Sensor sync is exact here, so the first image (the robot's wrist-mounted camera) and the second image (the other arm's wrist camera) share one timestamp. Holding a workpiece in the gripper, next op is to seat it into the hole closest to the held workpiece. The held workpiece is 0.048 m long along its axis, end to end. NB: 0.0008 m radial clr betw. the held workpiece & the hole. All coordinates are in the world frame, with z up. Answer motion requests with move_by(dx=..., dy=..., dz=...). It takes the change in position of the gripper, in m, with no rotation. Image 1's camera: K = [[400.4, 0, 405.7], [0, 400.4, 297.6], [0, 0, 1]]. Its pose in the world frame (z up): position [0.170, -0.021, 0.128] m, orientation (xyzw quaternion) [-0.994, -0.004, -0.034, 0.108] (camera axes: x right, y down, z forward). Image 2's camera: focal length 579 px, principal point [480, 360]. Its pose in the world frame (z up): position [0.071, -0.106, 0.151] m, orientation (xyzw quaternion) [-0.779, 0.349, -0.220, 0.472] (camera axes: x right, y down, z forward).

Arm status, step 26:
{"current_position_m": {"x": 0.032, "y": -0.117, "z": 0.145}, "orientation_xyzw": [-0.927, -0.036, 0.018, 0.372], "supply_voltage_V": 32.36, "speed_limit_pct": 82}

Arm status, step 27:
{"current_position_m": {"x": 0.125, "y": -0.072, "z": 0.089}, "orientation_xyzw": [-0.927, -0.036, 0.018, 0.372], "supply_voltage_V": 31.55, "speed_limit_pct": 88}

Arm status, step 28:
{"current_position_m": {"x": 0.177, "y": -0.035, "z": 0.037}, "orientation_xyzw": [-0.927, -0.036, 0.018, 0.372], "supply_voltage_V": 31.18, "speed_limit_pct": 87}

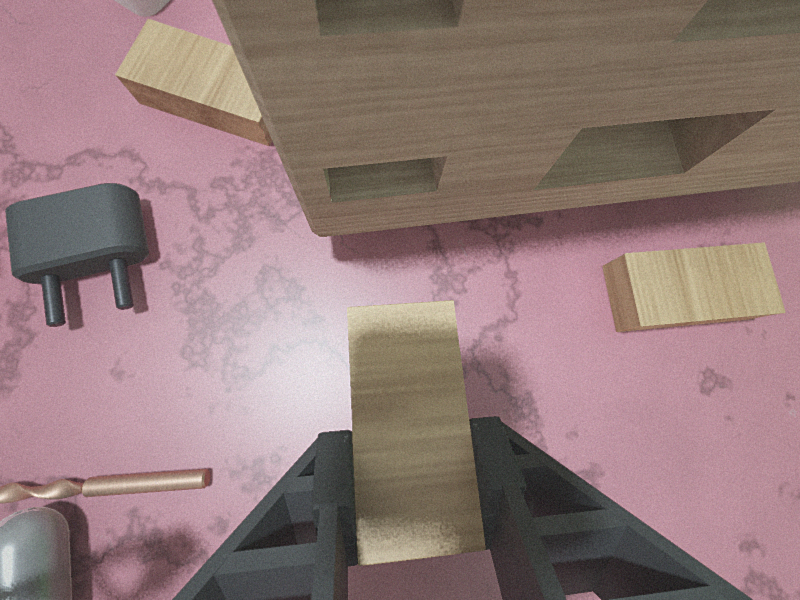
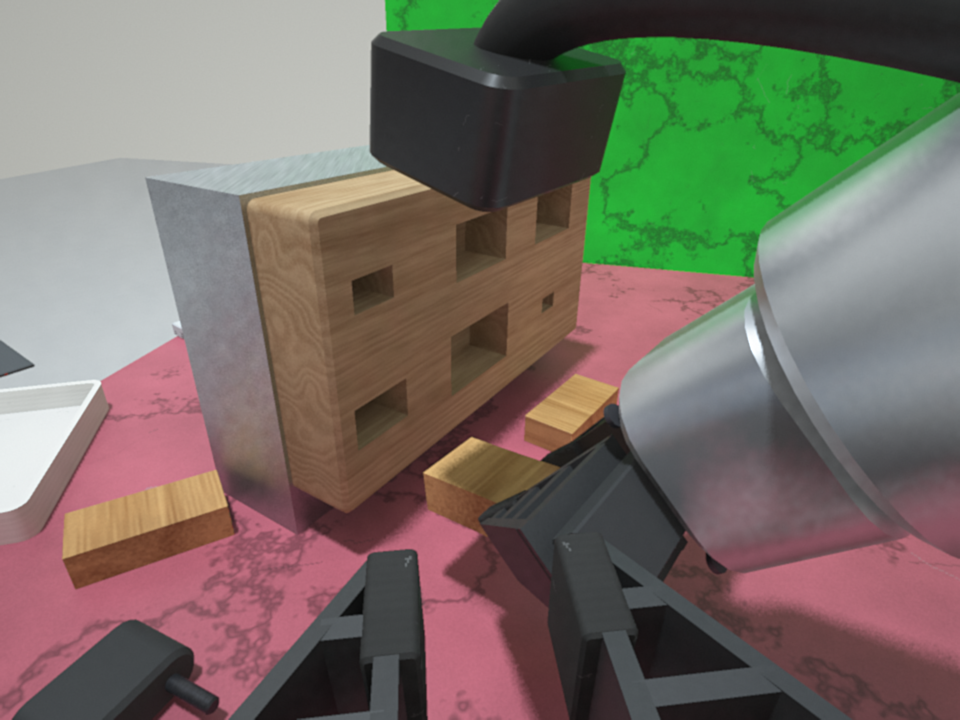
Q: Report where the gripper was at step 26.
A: {"x": 0.032, "y": -0.117, "z": 0.145}

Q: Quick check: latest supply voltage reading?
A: 31.18 V

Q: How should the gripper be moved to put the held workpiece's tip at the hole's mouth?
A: move_by(dx=-0.004, dy=0.026, dz=0.012)
